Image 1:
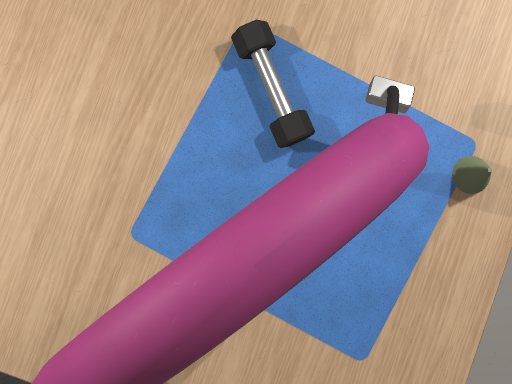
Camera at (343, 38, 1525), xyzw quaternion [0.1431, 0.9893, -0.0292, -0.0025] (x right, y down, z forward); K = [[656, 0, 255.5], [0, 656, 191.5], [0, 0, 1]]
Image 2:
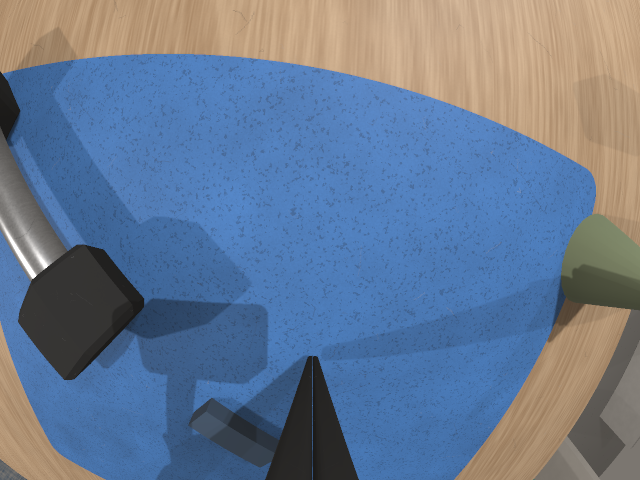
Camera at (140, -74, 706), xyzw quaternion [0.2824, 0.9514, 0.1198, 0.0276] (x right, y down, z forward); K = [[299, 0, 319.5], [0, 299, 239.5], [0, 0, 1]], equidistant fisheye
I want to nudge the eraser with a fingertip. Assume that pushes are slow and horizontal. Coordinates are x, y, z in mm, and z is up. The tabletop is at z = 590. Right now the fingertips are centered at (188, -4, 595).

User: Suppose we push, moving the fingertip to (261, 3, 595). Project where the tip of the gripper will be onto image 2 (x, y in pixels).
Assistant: (210, 418)

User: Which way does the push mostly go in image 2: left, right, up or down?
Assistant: left

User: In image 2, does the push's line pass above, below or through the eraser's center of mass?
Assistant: Above it

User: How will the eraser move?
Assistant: It slides, and turns counterclockwise by about 25° (seen from above).

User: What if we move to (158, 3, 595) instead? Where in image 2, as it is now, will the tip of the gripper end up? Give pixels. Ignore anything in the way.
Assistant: (377, 341)

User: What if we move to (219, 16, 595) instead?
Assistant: (283, 411)

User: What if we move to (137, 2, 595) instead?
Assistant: (417, 315)
